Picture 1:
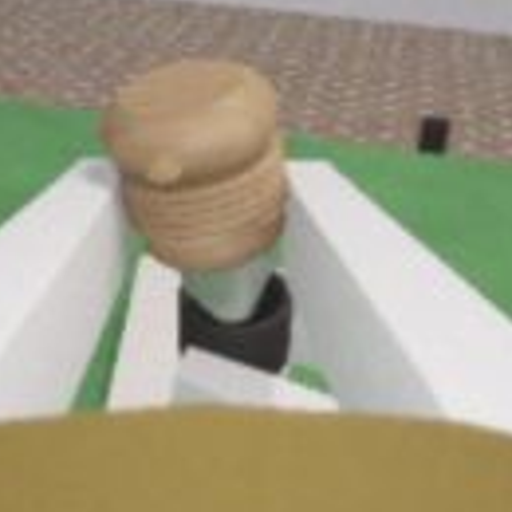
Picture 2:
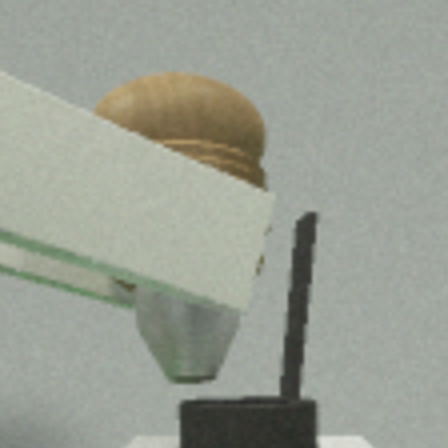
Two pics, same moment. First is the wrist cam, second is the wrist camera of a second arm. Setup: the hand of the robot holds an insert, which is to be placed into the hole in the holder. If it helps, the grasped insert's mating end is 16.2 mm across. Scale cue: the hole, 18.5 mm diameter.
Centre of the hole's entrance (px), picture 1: (235, 291)
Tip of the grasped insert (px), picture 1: (234, 308)
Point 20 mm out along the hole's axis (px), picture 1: (238, 204)
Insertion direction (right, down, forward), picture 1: [-0.04, 0.83, 0.56]
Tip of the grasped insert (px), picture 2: (192, 379)
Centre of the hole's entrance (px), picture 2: (248, 400)
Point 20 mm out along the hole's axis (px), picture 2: (246, 273)
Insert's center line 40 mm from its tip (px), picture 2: (177, 130)
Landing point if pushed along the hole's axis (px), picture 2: (192, 402)
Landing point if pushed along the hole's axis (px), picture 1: (234, 323)
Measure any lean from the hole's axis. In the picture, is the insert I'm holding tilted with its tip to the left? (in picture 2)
No
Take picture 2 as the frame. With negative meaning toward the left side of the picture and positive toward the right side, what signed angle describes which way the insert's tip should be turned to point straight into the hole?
-2°
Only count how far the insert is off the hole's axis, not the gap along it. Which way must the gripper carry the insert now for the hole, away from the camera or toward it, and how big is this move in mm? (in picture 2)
Away from the camera, 2 mm.
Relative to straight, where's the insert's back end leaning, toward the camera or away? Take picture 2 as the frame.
It's leaning away from the camera.
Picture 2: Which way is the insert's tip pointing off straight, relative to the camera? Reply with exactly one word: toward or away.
toward
